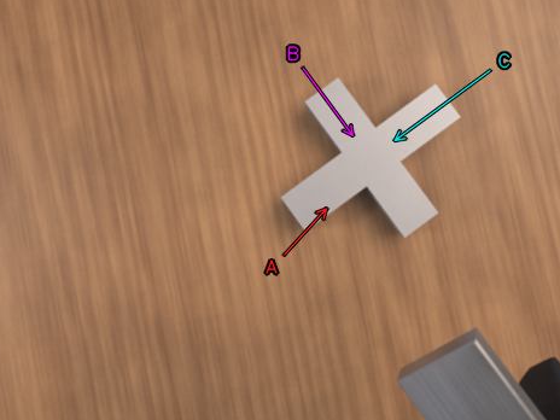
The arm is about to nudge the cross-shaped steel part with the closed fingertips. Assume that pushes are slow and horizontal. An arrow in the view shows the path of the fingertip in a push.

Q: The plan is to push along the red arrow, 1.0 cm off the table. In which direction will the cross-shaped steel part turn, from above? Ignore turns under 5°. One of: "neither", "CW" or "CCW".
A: neither
